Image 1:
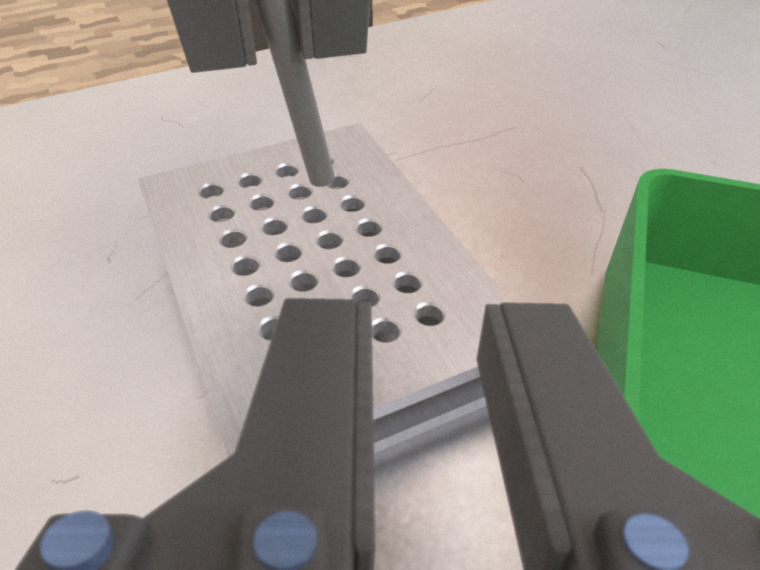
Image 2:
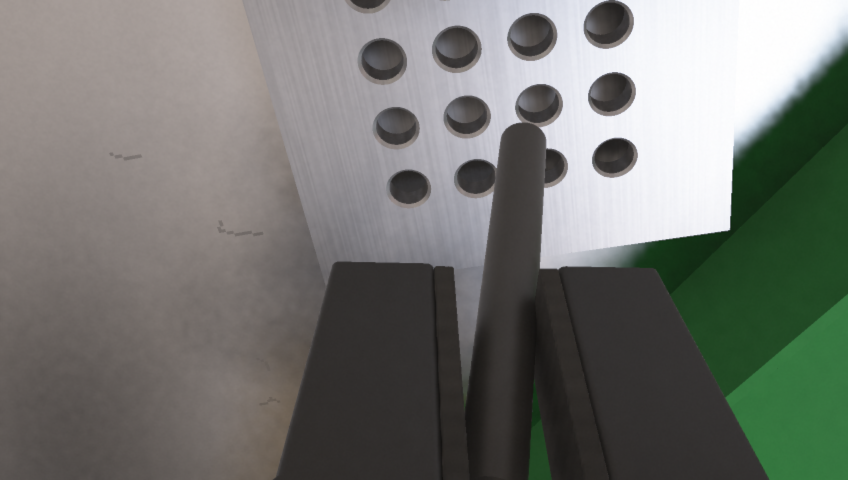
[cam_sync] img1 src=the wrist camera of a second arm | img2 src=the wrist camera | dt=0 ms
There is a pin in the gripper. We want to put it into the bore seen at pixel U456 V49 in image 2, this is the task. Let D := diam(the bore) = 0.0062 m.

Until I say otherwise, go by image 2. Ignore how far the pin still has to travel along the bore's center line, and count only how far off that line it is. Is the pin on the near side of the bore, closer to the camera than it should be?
No

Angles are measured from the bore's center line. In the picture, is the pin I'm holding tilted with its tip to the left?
No

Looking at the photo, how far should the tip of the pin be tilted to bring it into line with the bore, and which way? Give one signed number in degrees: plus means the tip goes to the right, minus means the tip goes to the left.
-9.6°

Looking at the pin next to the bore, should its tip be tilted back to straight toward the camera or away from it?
Its tip should be tilted back away from the camera.

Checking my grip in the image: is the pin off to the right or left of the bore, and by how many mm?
Right, 6.5 mm

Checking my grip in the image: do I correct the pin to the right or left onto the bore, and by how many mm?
Left, 6.5 mm
